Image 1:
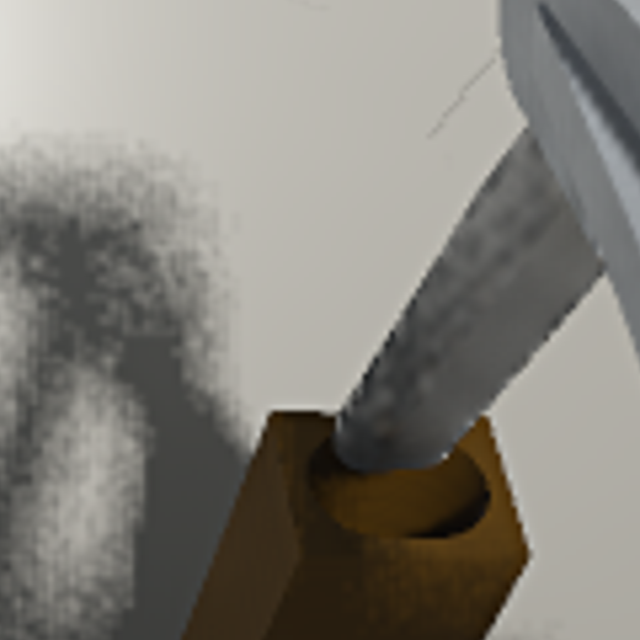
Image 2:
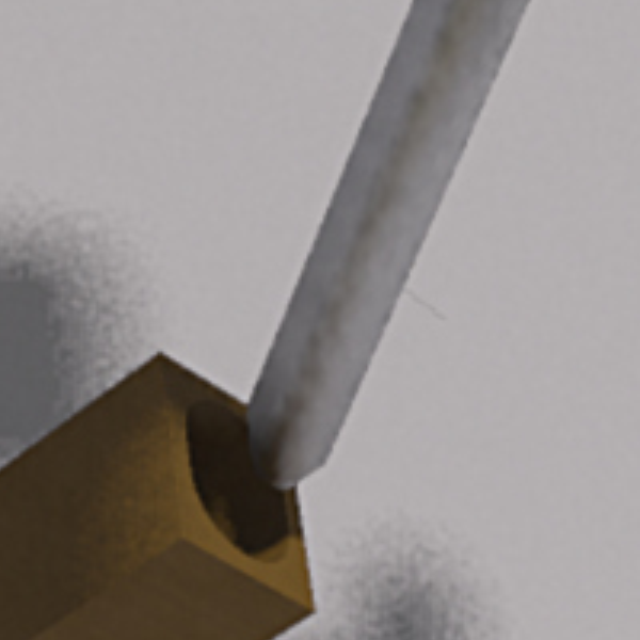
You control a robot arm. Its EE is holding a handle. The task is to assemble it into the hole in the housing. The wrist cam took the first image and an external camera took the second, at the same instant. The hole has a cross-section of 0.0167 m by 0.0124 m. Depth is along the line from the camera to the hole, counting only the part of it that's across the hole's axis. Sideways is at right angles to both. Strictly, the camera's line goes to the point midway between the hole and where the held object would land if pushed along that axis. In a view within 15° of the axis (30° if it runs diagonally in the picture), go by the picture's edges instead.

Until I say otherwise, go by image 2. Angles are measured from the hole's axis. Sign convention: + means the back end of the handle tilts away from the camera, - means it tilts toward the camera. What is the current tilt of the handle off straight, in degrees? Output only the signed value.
-13
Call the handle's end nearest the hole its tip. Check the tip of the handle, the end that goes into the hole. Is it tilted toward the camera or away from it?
Away from it
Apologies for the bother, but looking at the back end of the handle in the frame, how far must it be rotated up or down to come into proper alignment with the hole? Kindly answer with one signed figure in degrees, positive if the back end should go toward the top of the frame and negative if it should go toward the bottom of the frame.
-26°
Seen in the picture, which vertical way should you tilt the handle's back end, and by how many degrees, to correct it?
Down, 26°
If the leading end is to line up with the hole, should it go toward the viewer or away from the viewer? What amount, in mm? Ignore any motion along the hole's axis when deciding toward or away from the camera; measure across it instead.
2.8 mm toward
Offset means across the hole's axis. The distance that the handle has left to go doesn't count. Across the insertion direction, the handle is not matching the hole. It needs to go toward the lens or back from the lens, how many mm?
Toward the lens, 2.8 mm.
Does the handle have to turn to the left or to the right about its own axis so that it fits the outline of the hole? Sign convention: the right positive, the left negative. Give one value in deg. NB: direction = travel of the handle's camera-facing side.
0
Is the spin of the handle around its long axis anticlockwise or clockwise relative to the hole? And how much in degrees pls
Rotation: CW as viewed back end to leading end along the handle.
0°
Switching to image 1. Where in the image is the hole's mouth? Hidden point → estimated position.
(399, 483)
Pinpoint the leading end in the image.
(384, 445)
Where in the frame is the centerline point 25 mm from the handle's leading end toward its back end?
(445, 365)
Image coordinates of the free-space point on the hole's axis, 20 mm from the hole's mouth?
(470, 323)
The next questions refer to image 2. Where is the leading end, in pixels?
(273, 463)
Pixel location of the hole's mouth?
(237, 480)
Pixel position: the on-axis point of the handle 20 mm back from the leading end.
(350, 283)
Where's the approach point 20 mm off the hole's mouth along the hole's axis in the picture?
(412, 360)
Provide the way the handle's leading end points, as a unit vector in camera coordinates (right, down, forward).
[-0.27, 0.73, 0.63]
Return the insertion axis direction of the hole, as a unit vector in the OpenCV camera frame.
[-0.69, 0.48, 0.54]
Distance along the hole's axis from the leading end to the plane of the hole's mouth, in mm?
2.3 mm
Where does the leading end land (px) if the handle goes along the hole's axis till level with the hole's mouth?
(253, 477)
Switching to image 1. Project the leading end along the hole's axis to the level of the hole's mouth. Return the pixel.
(376, 463)
